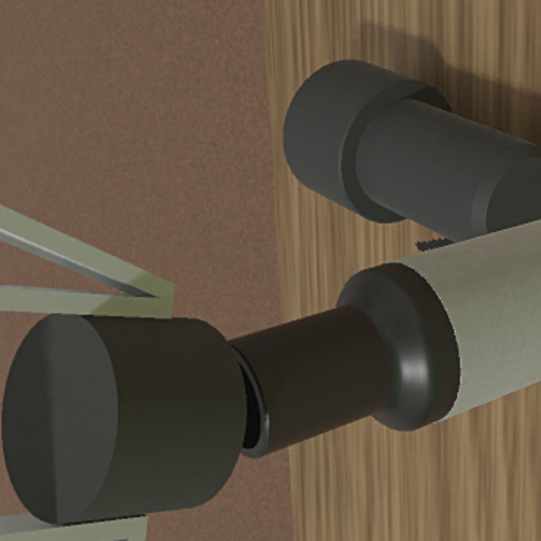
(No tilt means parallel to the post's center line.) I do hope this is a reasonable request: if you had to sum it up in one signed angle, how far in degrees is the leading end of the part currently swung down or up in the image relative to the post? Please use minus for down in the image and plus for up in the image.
-13°
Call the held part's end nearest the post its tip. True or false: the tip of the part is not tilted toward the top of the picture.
True
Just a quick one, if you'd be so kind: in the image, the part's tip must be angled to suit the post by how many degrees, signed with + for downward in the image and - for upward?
-13°
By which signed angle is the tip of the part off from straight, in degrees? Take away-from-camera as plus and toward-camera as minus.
+18°
